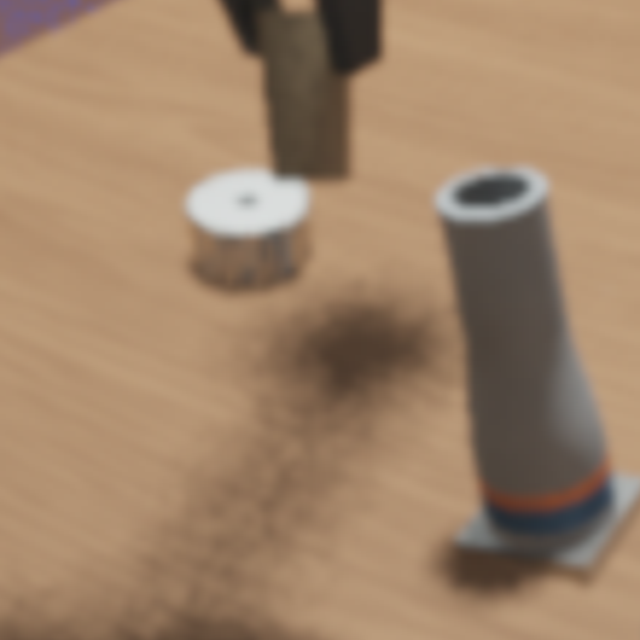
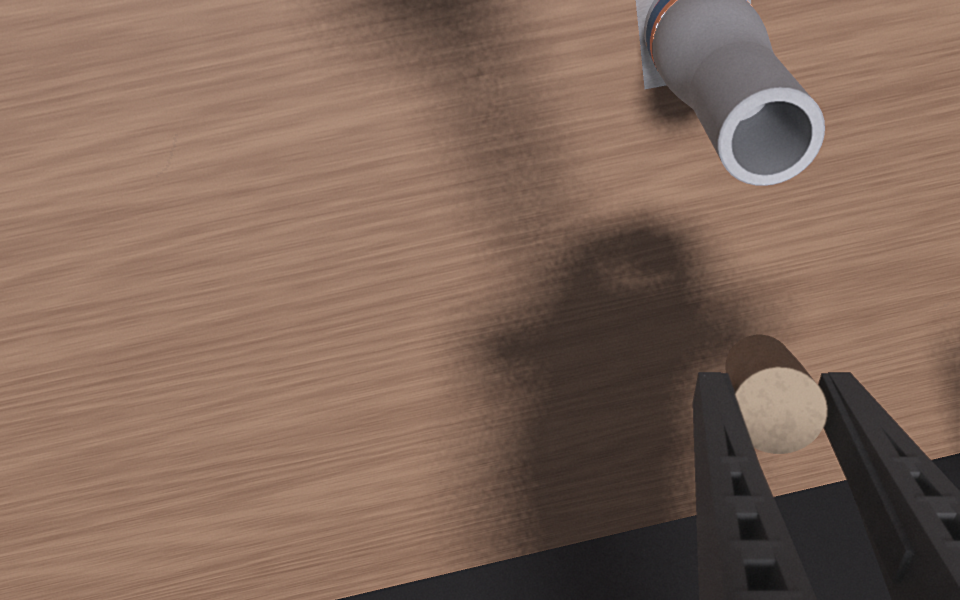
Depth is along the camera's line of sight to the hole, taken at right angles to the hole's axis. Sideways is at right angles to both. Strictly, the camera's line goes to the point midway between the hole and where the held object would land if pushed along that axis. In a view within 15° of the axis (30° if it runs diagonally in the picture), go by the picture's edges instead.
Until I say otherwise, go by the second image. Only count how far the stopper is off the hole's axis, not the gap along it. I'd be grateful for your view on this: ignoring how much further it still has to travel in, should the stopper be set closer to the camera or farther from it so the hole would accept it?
closer
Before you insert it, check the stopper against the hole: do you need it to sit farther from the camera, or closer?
Closer
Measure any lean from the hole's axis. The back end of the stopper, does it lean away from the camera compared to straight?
No
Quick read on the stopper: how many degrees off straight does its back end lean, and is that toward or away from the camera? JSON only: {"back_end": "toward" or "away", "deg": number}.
{"back_end": "toward", "deg": 24}
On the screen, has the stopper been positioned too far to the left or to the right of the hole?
It has been positioned too far to the left.
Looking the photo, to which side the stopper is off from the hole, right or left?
Left
